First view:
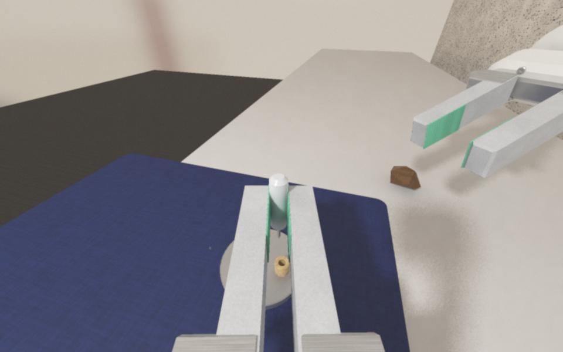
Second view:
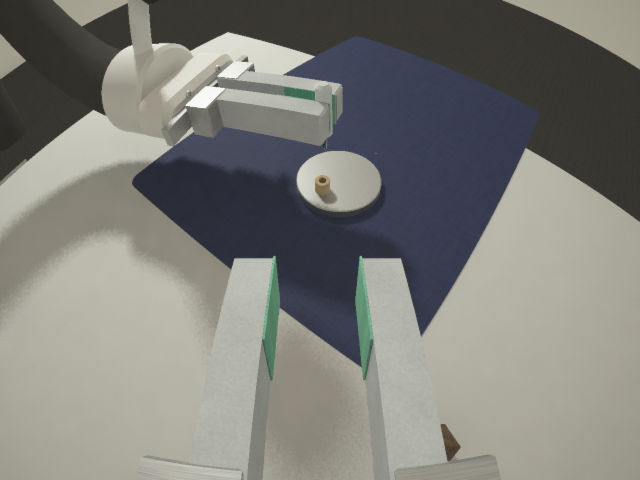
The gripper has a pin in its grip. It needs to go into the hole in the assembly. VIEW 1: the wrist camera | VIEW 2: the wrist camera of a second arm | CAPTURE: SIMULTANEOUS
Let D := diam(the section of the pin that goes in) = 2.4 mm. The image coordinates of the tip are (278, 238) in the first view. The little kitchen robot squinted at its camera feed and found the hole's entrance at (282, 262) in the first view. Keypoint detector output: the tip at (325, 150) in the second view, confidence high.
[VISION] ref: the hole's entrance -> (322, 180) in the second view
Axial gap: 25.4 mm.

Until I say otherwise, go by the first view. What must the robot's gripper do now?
Move the pin 3 mm right and 1 mm closer to the camera. Then guide it straight in.
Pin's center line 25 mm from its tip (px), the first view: (278, 212)
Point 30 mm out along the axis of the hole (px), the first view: (282, 235)
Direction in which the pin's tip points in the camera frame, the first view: [-0.01, 0.79, 0.61]
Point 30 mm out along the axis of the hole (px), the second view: (322, 147)
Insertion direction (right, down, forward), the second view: [0.01, 0.56, 0.83]
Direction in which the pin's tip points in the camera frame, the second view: [0.03, 0.57, 0.82]
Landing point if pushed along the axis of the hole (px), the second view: (325, 178)
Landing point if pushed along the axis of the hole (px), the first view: (278, 260)
